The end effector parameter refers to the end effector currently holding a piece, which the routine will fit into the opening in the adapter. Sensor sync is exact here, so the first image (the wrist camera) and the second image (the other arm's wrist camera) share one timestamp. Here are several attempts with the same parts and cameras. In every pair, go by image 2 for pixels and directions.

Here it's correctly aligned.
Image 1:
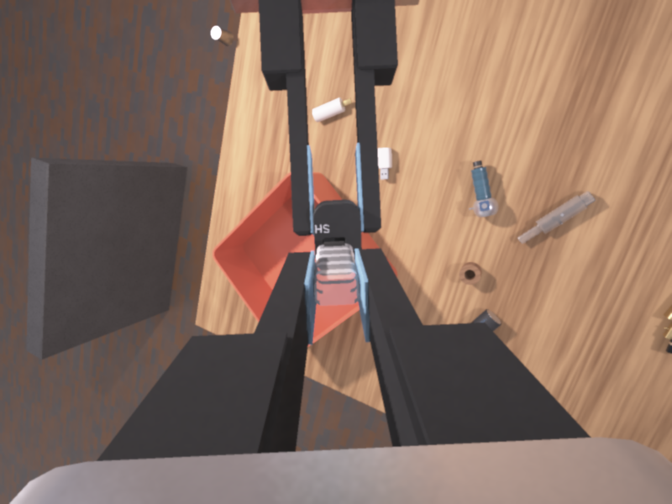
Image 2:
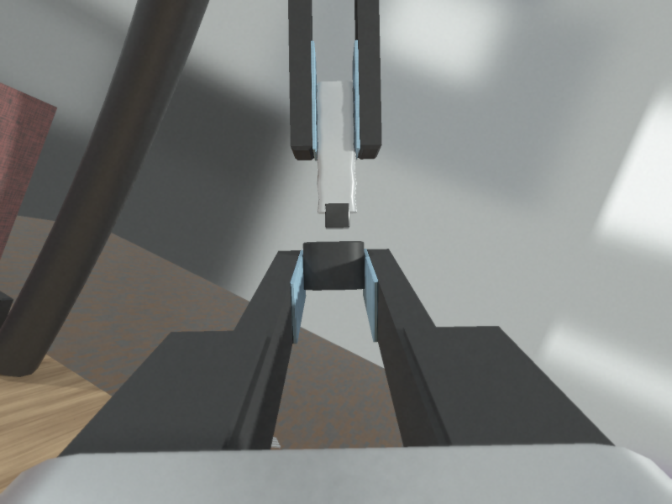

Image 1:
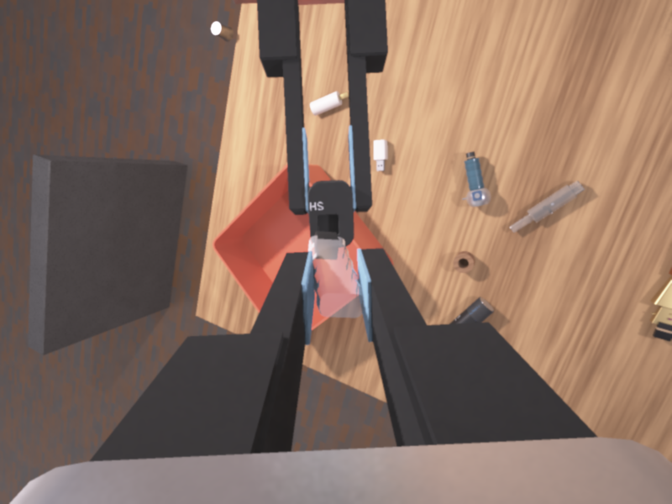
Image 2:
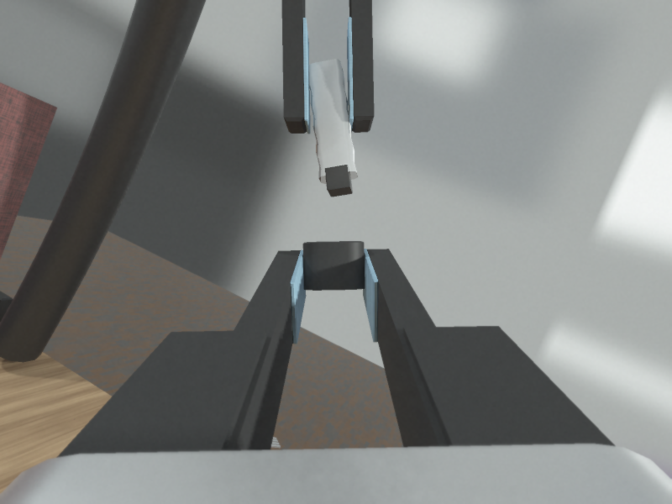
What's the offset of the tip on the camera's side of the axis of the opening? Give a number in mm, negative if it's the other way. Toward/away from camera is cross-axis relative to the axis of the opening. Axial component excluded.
-4
